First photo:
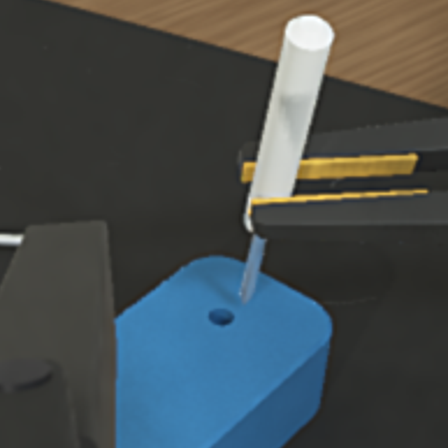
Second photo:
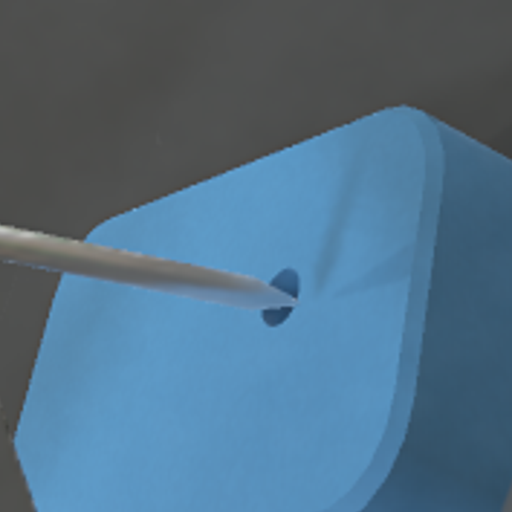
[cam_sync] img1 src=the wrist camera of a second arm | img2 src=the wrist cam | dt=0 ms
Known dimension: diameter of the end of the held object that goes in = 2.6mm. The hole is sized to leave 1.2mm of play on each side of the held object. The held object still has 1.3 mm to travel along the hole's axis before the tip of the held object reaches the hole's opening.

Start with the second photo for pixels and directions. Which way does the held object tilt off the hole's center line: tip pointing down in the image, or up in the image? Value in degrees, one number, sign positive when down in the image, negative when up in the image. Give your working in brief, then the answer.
Tip at [298, 302]
20 mm back along its center line: [53, 253]
If it were straight, that would be at [82, 191]
The difference has a component of 69.0 px down in the image
At about 13.36 px/mm, that's 69.0 / 13.36 = 5.2 mm
Its back end leans asin(5.2 / 20) = 15° that way, so its tip points up in the image
Final answer: -15
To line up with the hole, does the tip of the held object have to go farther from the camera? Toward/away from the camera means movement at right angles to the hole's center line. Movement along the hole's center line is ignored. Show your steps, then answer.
The second photo: tip at [298, 302], hole at [280, 297]
The first photo: tip at [243, 304], hole at [221, 317]
Let g be the gap along the axis, d the offset away from the second photo's camera, and s the offset downward in the second photo
s ≈ -0.2 mm
In the second photo it looks -1.4 mm out along the axis: 0.87 g + 0.5 d = -1.4
In the first photo it looks 4.1 mm across the axis (right is positive): -0.85 d + 0.53 s = 4.1
Solving: g = 1.2 mm, d = -4.9 mm
Final answer: yes
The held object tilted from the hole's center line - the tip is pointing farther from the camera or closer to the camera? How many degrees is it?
5° closer
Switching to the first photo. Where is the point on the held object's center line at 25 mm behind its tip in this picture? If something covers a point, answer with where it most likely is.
[261, 229]
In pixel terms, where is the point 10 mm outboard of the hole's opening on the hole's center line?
[224, 277]
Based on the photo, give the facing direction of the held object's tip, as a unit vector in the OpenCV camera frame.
[-0.03, 0.61, 0.79]
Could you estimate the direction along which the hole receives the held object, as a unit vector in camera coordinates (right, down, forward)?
[0.00, 0.80, 0.60]
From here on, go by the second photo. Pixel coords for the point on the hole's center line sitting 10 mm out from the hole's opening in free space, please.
[178, 244]
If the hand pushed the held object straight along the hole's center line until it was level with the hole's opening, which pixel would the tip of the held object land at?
[311, 309]
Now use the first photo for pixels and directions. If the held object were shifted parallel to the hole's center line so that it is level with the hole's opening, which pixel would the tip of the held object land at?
[243, 309]
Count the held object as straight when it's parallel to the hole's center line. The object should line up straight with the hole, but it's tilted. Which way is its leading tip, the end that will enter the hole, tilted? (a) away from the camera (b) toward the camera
a
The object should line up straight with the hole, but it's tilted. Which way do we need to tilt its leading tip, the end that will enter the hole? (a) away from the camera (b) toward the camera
b
